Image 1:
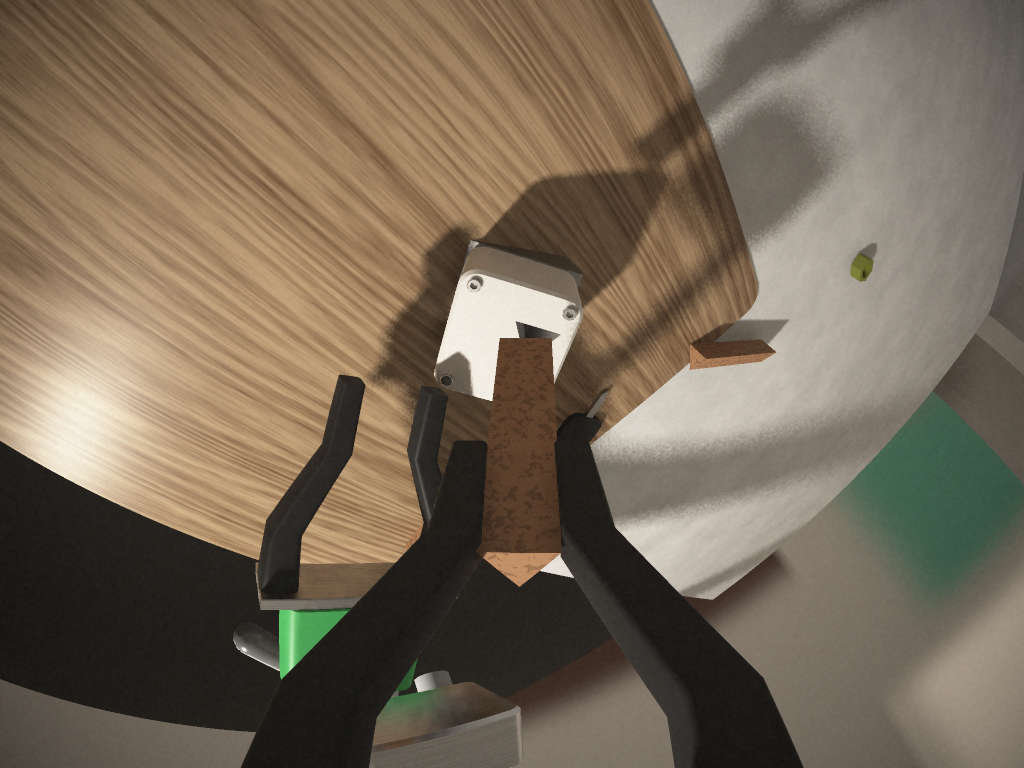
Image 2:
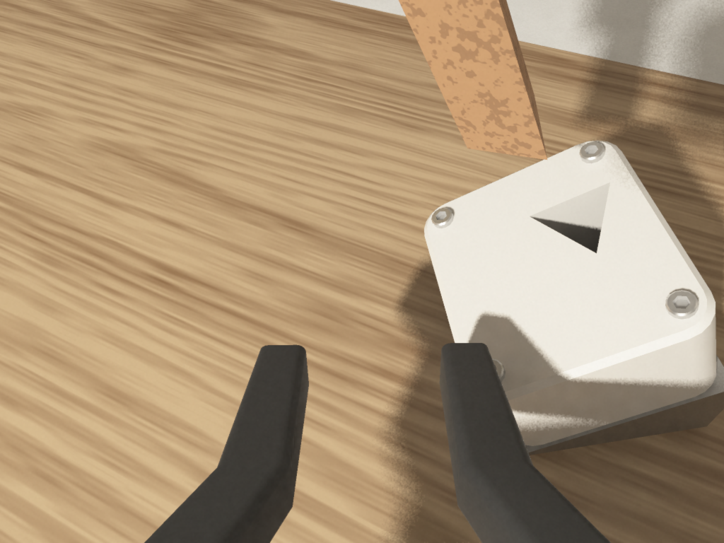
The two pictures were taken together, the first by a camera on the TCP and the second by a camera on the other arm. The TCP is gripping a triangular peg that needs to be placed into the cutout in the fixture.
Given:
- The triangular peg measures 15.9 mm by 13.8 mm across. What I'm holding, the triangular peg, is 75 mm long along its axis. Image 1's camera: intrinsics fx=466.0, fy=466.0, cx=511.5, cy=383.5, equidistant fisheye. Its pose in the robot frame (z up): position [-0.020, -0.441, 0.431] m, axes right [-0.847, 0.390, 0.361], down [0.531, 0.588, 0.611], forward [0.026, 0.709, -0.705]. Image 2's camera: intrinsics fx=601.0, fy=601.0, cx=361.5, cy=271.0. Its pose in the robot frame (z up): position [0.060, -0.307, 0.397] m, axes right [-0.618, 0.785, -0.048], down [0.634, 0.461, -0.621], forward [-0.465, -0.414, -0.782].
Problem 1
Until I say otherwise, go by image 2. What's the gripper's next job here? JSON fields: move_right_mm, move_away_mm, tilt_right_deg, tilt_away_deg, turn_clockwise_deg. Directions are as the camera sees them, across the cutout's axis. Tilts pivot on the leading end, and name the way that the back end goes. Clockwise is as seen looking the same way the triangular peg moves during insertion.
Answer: {"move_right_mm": 5.9, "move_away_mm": -6.0, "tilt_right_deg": -1, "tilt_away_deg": 4, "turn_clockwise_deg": 19}
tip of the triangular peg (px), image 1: (525, 350)
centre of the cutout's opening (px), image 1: (533, 339)
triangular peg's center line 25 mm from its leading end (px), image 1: (524, 401)
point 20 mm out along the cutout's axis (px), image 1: (534, 368)
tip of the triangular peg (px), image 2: (515, 134)
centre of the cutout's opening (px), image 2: (577, 216)
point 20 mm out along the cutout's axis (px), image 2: (557, 151)
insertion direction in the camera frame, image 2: [0.44, 0.51, 0.74]
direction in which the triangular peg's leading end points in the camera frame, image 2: [0.43, 0.46, 0.78]
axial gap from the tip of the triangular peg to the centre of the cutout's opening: 22.1 mm
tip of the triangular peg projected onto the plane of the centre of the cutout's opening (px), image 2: (541, 204)
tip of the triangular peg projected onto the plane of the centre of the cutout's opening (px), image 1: (525, 319)
